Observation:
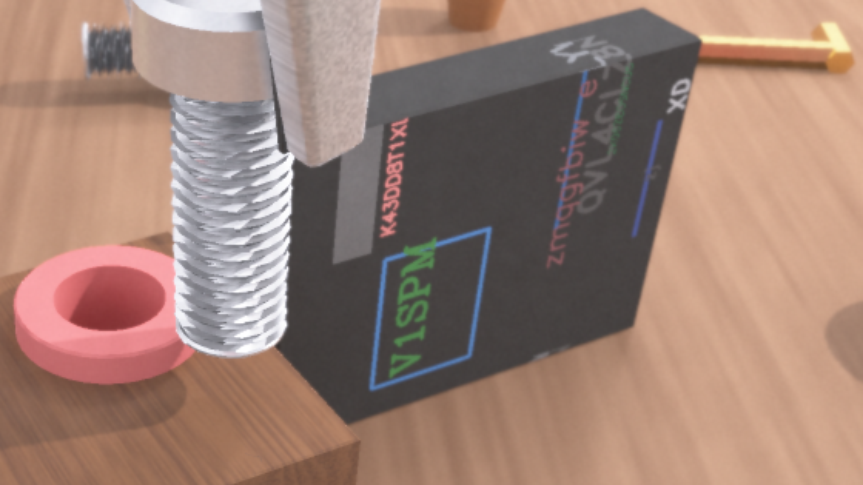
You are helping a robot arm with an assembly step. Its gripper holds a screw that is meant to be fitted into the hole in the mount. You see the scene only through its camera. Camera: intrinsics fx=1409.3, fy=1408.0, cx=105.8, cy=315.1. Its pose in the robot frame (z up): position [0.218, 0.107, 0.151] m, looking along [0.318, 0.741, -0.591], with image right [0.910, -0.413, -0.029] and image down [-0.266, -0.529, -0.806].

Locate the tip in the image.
(230, 326)

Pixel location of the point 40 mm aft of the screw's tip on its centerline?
(232, 70)

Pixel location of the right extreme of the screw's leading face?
(281, 325)

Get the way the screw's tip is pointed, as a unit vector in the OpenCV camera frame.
[0.04, 0.80, 0.60]

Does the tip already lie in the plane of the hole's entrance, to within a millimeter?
No

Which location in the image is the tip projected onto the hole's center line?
(108, 272)

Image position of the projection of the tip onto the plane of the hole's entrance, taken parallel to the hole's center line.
(229, 352)

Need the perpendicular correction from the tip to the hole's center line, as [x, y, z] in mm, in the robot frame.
[-9.6, 20.1, 0.0]

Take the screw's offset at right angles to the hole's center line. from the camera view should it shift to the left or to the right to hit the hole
to the left

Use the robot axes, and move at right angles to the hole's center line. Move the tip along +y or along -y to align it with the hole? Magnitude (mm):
+y, 20.1 mm

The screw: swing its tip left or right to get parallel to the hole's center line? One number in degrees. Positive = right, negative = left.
-1

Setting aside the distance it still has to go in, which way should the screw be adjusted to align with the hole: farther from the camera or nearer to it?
Farther

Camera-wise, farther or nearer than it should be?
Nearer

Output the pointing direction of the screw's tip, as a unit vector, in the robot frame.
[0.02, 0.01, -1.00]

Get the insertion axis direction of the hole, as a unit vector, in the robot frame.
[0.00, 0.00, -1.00]

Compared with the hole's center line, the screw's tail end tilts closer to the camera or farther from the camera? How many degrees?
Closer, 1°

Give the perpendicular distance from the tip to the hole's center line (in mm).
22.3 mm
